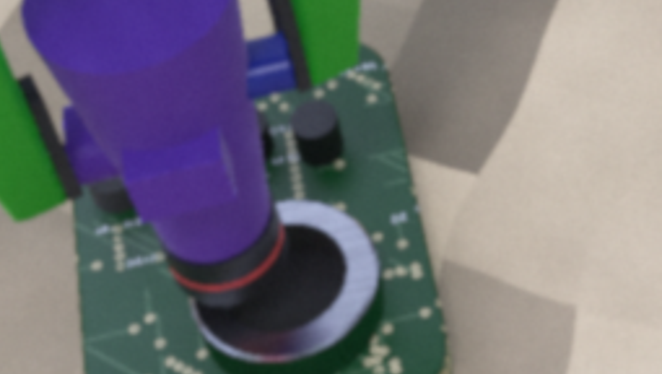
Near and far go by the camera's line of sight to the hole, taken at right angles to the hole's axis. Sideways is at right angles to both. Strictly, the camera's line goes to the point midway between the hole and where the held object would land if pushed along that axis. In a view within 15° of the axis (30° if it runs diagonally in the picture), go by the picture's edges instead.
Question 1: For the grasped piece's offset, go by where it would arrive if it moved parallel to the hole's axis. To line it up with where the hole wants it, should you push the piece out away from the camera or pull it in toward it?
Pull in
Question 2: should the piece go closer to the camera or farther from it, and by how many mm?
closer to the camera, 3.3 mm
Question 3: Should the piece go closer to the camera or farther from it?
Closer
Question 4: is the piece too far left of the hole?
yes
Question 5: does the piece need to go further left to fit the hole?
no
